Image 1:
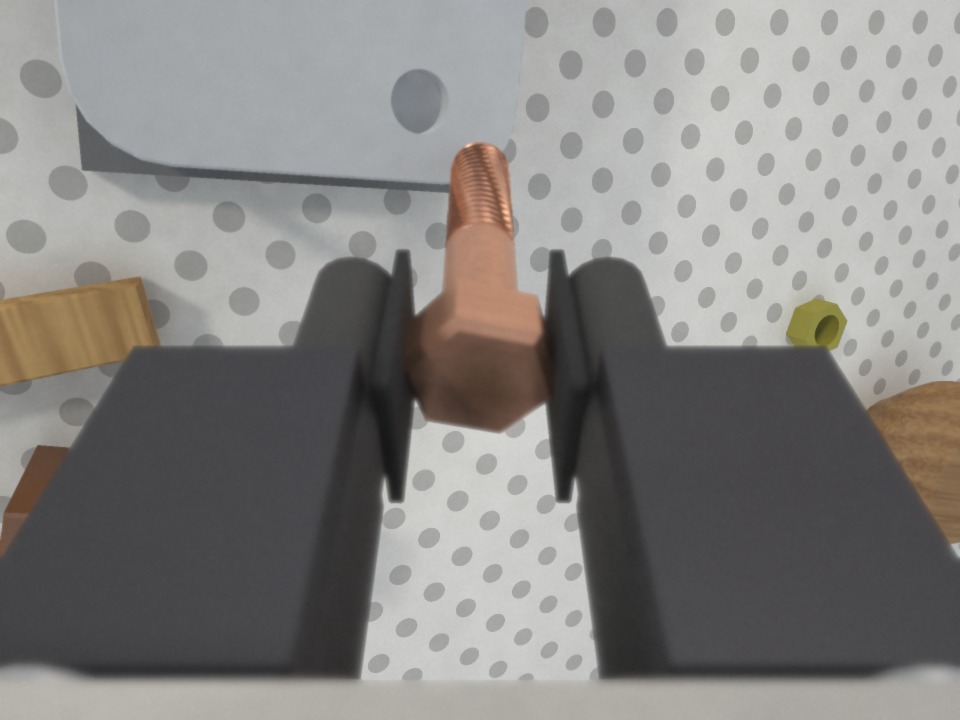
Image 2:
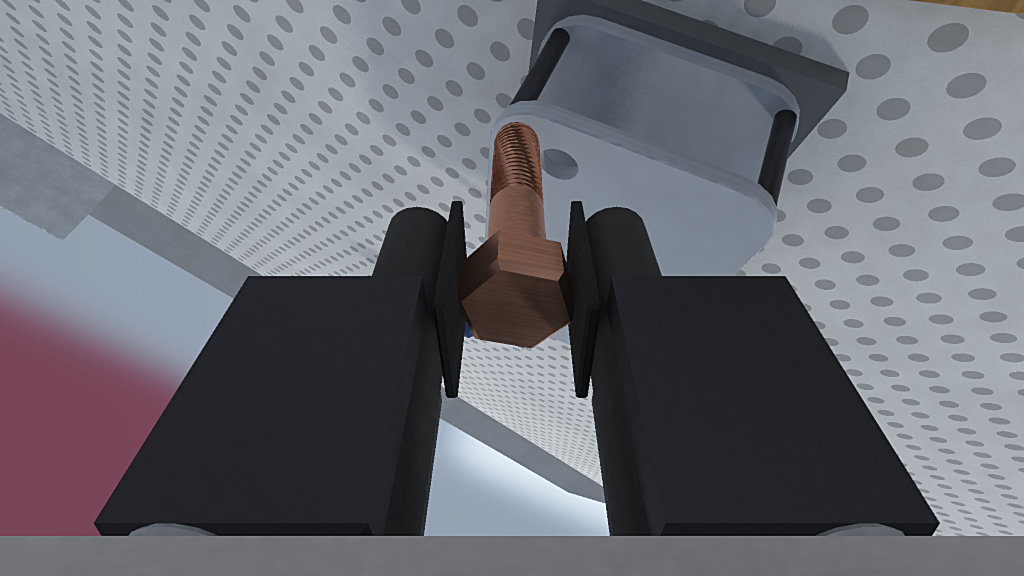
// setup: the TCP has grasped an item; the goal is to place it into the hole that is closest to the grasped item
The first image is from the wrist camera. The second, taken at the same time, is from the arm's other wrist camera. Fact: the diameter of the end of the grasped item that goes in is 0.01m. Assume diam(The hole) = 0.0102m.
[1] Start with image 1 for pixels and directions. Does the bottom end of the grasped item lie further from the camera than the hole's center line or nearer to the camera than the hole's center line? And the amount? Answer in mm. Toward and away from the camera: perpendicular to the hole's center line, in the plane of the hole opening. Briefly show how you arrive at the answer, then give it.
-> Image 1: tip at (480, 168), hole at (420, 101)
Image 2: tip at (516, 142), hole at (558, 164)
Let g be the gap along the axis, d the offset away from image 1's camera, and s the offset downward in image 1
s ≈ 10.8 mm
In image 1 it looks 8.1 mm out along the axis: 0.31 g + 0.94 d - 0.14 s = 8.1
In image 2 it looks -0.2 mm out along the axis: 0.78 g + 0.15 d - 0.61 s = -0.2
Solving: g = 6.6 mm, d = 8.0 mm
Final answer: Further, 8.0 mm

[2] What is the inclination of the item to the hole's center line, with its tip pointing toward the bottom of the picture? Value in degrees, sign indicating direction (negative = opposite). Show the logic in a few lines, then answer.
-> Tip at (480, 168)
50 mm back along its center line: (480, 363)
If it were straight, that would be at (668, 189)
The difference has a component of 172.3 px toward the bottom of the picture
At about 9.22 px/mm, that's 172.3 / 9.22 = 18.7 mm
Its back end leans asin(18.7 / 50) = 22° that way, so its tip points toward the top of the picture
Final answer: -22

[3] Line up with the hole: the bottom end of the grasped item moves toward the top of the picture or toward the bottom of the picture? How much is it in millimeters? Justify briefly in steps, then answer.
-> Tip at (480, 168), hole at (420, 101)
Gap along the axis ≈ 6.6 mm
Pushed straight in, it lands at (465, 167)
Its miss has a component of 65.7 px toward the bottom of the picture
Scale that way ≈ 6.11 px/mm
Offset = 65.7 / 6.11 = 10.8 mm
Final answer: Up, 10.8 mm

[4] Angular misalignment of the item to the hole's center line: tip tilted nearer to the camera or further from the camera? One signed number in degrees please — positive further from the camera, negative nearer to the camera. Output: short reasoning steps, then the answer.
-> Tip at (480, 168)
50 mm back along its center line: (480, 363)
If it were straight, that would be at (668, 189)
The difference has a component of 147.6 px nearer to the camera
At about 8.19 px/mm, that's 147.6 / 8.19 = 18.0 mm
Its back end leans asin(18.0 / 50) = 21° that way, so its tip points further from the camera
Final answer: 21
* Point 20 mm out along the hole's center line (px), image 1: (463, 95)
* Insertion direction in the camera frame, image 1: [-0.39, -0.30, 0.87]
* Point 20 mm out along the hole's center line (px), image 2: (526, 229)
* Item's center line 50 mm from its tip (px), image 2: (516, 294)
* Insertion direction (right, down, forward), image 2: [0.39, -0.82, 0.42]
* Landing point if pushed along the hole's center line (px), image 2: (528, 122)
